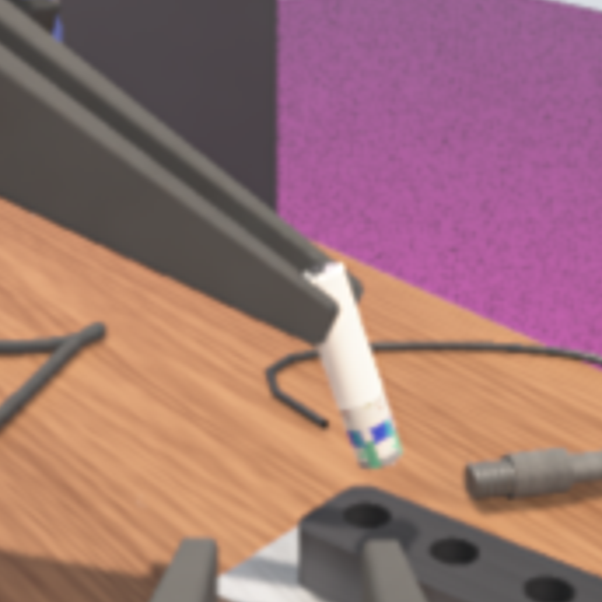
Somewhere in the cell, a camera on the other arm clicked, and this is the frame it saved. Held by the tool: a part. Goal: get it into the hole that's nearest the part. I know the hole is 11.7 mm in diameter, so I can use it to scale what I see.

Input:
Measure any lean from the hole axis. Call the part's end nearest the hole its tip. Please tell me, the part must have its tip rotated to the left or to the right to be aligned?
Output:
To the left.
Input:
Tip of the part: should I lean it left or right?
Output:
Left.
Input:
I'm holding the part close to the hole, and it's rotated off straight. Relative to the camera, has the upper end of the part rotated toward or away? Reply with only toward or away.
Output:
away
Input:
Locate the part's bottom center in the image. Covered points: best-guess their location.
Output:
(380, 460)
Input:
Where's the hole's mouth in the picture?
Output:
(366, 515)
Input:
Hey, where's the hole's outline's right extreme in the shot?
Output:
(391, 516)
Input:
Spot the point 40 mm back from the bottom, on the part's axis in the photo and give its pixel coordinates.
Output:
(324, 291)
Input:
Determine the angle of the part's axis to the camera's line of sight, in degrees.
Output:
69 degrees
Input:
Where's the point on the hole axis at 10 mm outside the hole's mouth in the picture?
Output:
(368, 477)
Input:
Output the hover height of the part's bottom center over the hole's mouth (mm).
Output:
15.2 mm
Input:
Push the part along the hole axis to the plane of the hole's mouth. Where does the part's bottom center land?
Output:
(377, 517)
